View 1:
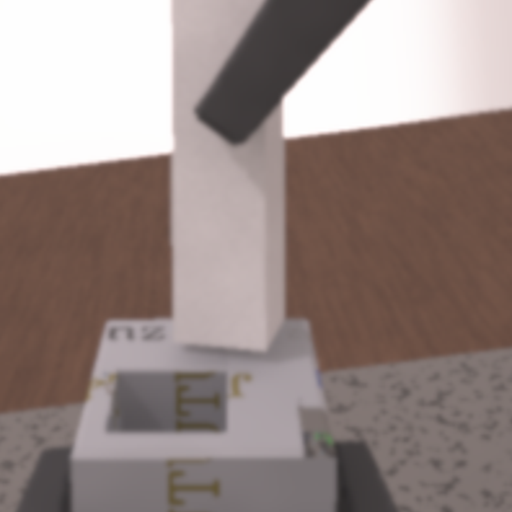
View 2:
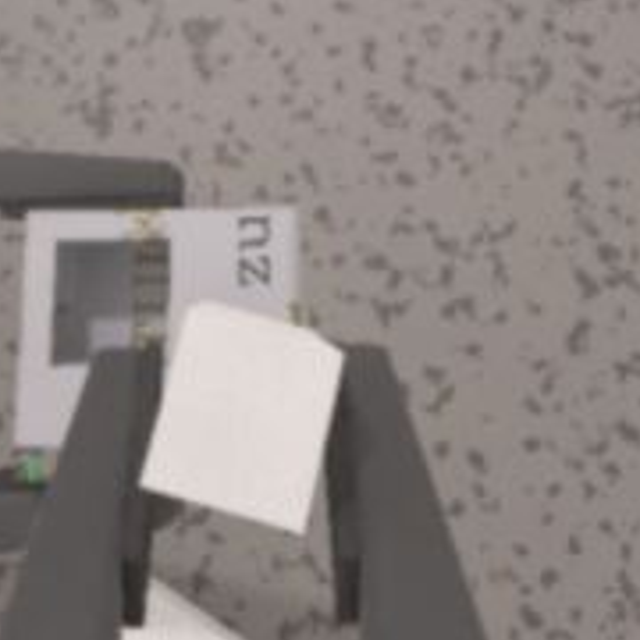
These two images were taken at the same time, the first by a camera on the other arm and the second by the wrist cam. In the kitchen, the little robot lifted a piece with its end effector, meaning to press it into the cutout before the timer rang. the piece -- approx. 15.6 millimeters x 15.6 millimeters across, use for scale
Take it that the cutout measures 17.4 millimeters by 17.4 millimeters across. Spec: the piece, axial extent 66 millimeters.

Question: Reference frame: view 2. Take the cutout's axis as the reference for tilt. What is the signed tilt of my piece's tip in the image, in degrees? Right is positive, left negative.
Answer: -5.8°
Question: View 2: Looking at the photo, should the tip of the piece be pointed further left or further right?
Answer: It should be pointed further right.
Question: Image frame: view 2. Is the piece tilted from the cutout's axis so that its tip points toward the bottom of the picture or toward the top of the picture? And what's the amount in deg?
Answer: down, 0.1°
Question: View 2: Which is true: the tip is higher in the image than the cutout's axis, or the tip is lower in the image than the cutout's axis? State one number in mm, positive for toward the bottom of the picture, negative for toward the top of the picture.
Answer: +9.3
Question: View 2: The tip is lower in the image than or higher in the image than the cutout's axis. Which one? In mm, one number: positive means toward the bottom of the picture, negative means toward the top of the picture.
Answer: +9.3
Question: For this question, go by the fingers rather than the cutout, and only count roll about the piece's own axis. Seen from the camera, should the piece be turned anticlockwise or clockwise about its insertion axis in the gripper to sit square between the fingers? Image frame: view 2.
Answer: Anticlockwise
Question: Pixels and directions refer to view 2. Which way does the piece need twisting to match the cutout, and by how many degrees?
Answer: Counterclockwise, 15.3°
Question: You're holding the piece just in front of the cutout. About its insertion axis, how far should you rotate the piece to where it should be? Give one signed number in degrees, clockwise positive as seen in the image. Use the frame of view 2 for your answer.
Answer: -15.3°
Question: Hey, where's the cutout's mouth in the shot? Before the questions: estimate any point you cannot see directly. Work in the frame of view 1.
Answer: (169, 398)
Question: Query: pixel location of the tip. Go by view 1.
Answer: (231, 329)
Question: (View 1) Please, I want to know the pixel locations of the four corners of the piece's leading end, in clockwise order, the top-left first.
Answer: (200, 310), (284, 317), (265, 351), (173, 342)
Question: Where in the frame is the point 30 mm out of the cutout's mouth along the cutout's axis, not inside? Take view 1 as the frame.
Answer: (166, 209)
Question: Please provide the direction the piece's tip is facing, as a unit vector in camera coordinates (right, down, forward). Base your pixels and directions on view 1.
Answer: [0.01, 1.00, 0.08]
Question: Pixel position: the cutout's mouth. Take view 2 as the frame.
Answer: (110, 302)
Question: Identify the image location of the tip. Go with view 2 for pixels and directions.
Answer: (243, 372)
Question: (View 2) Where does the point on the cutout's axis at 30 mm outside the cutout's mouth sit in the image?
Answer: (64, 306)
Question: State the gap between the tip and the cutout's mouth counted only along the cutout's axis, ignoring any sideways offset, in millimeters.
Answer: 1.3 mm
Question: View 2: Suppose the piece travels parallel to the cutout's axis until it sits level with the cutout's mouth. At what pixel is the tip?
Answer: (244, 371)
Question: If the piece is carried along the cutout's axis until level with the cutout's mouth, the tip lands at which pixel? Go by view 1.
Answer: (231, 336)
